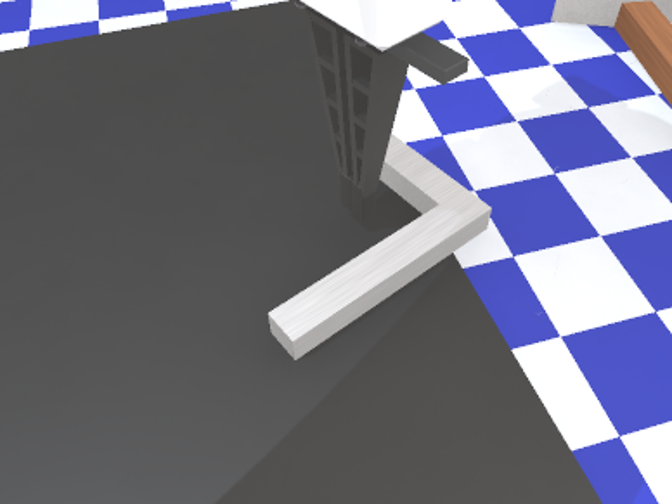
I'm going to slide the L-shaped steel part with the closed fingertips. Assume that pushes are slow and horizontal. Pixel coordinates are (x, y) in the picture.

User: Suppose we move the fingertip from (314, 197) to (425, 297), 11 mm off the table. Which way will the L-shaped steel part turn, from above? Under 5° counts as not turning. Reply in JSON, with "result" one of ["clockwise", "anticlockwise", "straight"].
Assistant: {"result": "anticlockwise"}
